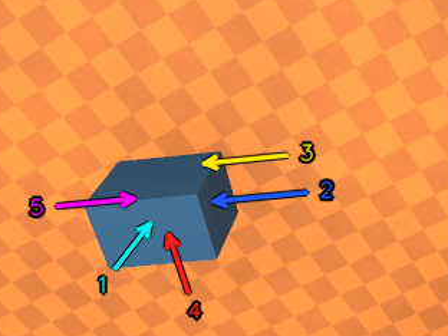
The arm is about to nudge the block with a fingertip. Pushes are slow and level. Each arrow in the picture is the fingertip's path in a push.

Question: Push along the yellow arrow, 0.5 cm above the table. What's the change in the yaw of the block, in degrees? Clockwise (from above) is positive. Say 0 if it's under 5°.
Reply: -9
